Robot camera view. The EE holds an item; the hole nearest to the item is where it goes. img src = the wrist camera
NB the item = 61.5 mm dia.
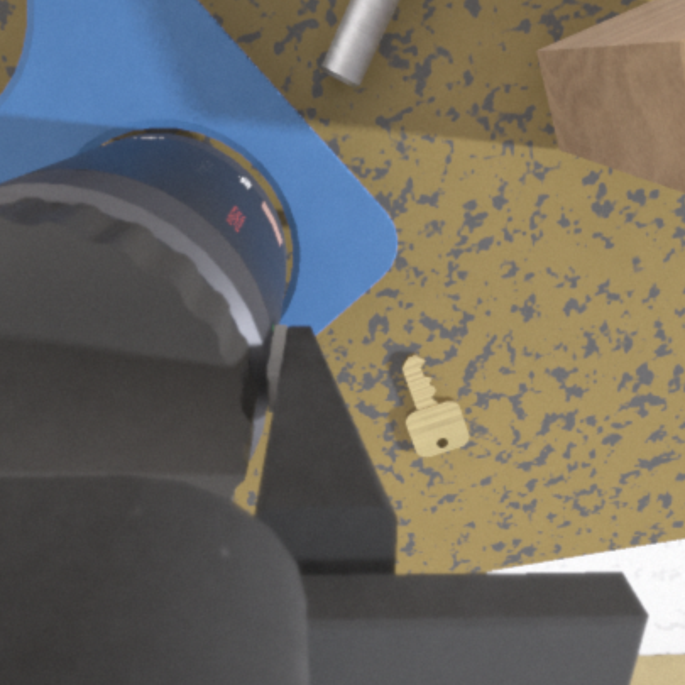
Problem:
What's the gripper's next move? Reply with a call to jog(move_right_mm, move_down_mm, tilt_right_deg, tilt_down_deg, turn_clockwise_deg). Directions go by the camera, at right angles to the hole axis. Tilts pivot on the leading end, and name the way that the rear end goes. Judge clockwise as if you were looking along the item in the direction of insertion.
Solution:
jog(0.4, -0.1, 0, 0, 0)
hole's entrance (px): (173, 255)
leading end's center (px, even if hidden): (170, 256)
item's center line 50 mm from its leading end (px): (117, 326)
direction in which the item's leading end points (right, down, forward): [0.00, -0.44, 0.90]
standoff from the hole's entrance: 1.3 mm
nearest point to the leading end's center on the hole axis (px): (172, 256)
